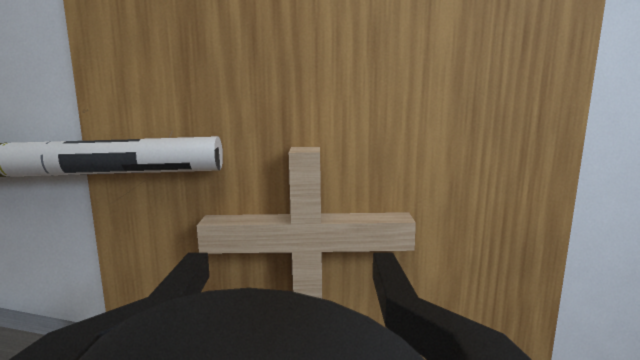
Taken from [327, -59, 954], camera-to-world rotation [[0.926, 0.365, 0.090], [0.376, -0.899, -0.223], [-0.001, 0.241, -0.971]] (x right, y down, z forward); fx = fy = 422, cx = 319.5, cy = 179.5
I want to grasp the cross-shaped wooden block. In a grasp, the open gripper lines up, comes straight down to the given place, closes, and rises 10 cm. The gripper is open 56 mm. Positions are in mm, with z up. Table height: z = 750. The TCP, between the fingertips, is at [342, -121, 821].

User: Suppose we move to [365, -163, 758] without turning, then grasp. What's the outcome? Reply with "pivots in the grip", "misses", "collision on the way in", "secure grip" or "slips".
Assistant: secure grip

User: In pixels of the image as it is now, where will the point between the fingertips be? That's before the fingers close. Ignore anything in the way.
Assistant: [311, 296]

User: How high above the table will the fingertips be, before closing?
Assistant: 8 mm

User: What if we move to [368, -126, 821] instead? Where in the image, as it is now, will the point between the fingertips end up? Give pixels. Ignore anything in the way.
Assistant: [356, 304]

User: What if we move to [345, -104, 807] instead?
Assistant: [318, 211]
